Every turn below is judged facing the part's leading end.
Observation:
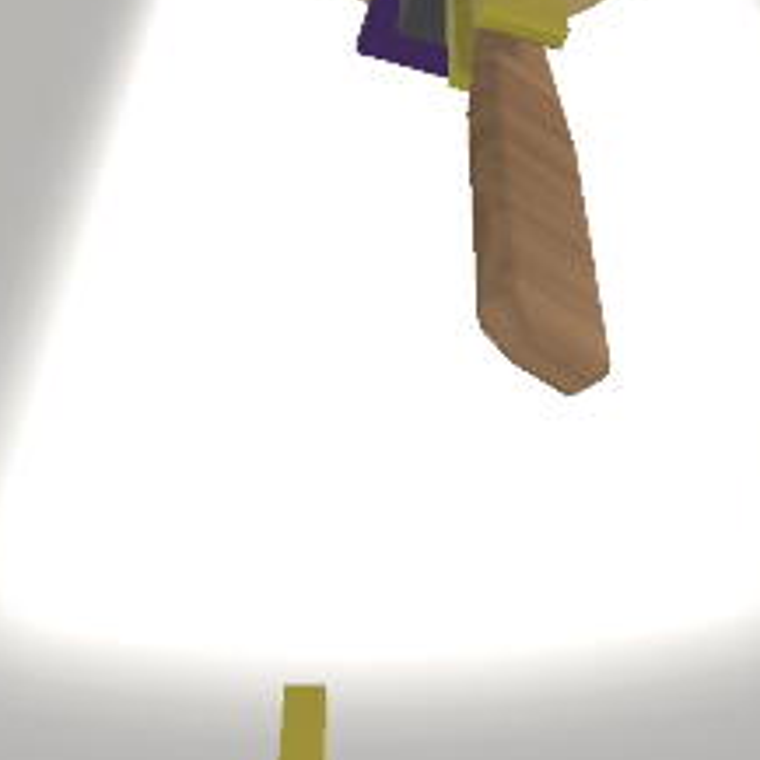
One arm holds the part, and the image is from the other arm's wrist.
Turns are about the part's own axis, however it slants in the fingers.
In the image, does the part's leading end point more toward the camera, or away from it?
Toward
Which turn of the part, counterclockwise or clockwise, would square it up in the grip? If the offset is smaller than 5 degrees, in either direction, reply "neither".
Counterclockwise
